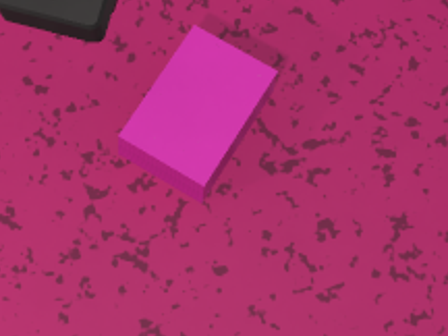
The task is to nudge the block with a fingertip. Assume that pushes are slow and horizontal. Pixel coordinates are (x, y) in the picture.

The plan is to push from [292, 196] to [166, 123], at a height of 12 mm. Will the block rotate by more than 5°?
Yes.
